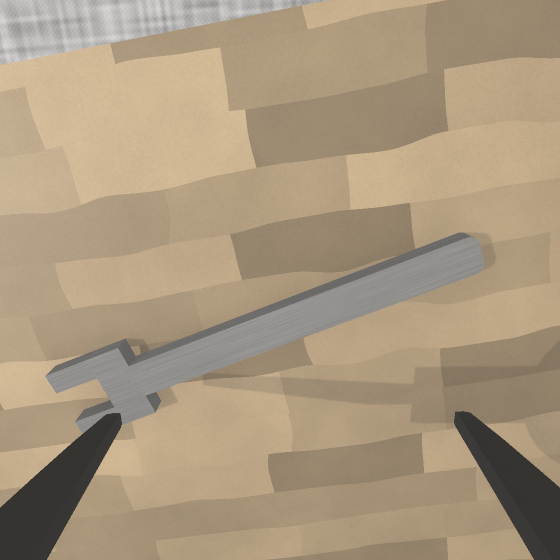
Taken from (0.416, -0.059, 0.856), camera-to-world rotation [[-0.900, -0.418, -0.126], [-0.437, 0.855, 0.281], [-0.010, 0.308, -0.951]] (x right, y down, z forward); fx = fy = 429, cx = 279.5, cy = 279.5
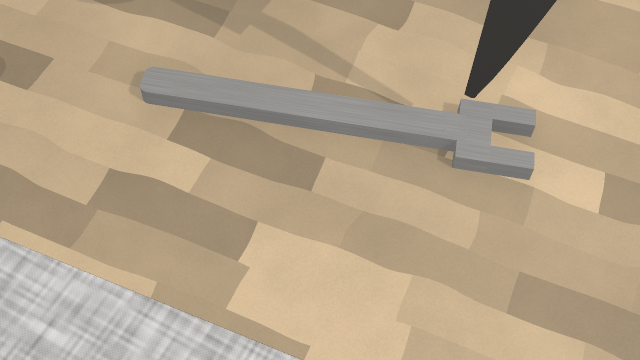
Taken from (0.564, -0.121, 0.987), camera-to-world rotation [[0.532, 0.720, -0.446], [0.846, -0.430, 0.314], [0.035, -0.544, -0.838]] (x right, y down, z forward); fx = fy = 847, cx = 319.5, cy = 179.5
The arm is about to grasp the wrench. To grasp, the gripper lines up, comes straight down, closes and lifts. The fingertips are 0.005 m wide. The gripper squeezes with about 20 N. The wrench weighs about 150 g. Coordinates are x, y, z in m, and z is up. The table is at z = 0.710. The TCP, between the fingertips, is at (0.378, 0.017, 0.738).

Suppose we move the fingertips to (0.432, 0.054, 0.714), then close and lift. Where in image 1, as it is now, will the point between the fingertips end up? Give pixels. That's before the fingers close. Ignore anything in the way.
(117, 400)

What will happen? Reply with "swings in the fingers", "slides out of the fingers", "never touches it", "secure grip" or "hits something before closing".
secure grip

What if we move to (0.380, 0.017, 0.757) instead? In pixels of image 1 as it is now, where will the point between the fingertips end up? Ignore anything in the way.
(282, 458)

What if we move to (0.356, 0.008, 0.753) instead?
(368, 455)

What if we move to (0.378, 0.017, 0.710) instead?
(286, 374)
